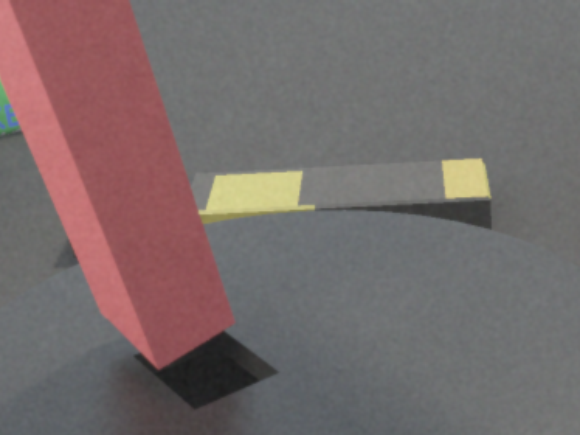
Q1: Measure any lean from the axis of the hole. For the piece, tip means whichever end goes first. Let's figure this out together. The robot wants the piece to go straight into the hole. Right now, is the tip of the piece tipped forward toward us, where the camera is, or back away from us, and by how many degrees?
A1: Back away from us, 9 degrees.
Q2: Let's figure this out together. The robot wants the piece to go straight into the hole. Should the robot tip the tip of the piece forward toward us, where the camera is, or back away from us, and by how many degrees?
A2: Forward toward us, 9 degrees.
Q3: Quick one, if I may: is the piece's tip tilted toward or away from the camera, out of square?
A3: Away
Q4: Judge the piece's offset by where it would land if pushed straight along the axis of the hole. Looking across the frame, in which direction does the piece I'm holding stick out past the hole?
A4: To the left.
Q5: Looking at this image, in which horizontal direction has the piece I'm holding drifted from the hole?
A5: To the left.
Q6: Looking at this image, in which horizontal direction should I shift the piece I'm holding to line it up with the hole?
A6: To the right.
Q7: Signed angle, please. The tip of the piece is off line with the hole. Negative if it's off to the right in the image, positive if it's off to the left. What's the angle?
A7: -8°
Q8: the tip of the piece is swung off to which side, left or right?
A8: right
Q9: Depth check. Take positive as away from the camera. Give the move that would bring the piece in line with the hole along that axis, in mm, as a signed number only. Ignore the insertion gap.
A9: -6
